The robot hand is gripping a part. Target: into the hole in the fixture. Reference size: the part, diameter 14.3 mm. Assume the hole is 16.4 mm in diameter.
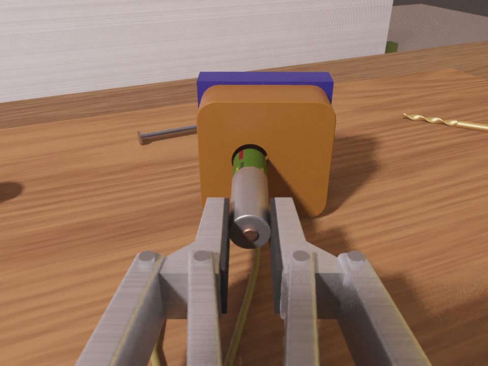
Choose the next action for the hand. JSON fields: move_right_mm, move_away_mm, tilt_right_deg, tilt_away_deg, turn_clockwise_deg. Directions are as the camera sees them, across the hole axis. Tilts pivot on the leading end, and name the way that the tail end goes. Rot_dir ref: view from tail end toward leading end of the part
{"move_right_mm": 0.1, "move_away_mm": 0.2, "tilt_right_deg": 0, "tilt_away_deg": 0, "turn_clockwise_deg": 0}
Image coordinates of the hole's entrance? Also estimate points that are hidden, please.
(250, 160)
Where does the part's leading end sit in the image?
(249, 163)
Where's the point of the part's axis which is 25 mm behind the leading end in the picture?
(249, 193)
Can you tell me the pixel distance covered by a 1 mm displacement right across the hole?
2.3
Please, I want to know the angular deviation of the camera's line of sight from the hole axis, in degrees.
28
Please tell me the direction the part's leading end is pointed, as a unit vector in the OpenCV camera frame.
[0.01, -0.51, 0.86]
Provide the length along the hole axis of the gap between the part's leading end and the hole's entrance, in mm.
2
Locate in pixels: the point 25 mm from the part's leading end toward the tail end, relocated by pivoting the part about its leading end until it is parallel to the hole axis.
(249, 193)
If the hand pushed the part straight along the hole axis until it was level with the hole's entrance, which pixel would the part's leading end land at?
(249, 160)
